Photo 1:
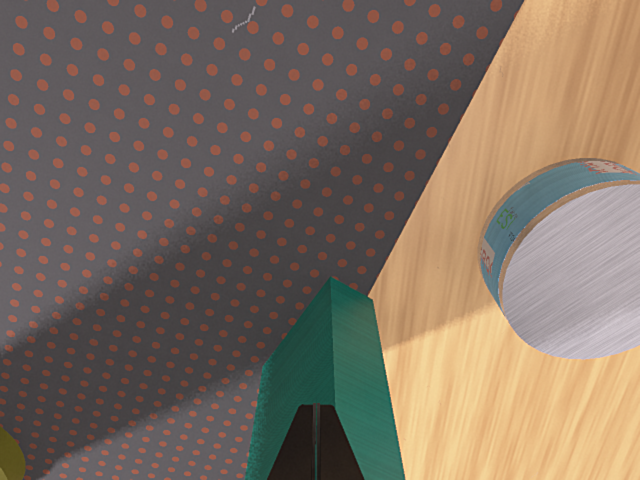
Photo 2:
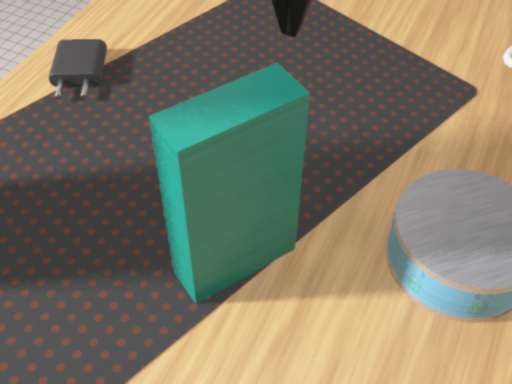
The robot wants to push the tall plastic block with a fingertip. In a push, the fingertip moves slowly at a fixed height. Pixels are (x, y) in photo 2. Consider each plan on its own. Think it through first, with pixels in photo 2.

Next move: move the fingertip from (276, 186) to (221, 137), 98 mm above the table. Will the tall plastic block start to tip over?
Center of mass: (233, 193)
The push is 98 mm up, and the edge of the base is 13 mm past the center of mass.
Tipping takes table friction over about 0.1, and most tables have more.
Answer: Yes.

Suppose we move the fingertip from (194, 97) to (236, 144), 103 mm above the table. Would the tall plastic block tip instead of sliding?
Center of mass: (233, 193)
The push is 103 mm up, and the edge of the base is 13 mm past the center of mass.
Tipping takes table friction over about 0.1, and most tables have more.
Answer: Yes
